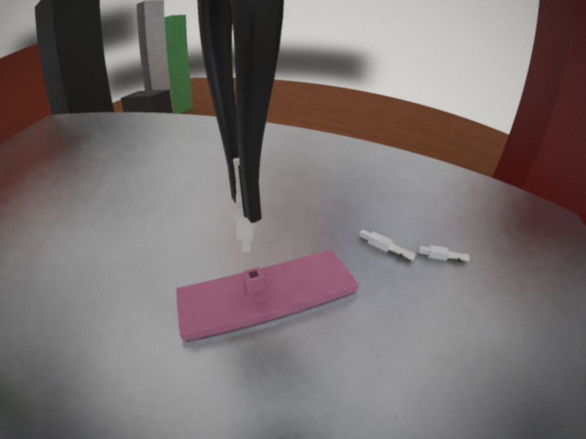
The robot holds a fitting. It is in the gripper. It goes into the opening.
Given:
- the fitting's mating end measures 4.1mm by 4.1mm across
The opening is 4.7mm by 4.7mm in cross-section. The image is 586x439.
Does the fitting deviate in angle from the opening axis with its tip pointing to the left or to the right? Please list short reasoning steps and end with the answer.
Tip at (247, 250)
10 mm back along its center line: (246, 233)
If it were straight, that would be at (244, 233)
The difference has a component of 1.2 px to the right
At about 2.18 px/mm, that's 1.2 / 2.18 = 0.6 mm
Its back end leans asin(0.6 / 10) = 3° that way, so its tip points to the left
Answer: left

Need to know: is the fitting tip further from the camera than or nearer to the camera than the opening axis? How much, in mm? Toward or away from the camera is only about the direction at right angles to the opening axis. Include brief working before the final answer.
Tip at (247, 250), opening at (253, 274)
Gap along the axis ≈ 15.8 mm
Pushed straight in, it lands at (250, 273)
Its miss has a component of 1.1 px further from the camera
Scale that way ≈ 1.36 px/mm
Offset = 1.1 / 1.36 = 0.8 mm
Answer: 0.8 mm further

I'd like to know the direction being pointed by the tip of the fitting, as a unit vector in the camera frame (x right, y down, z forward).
[-0.04, 0.85, 0.53]
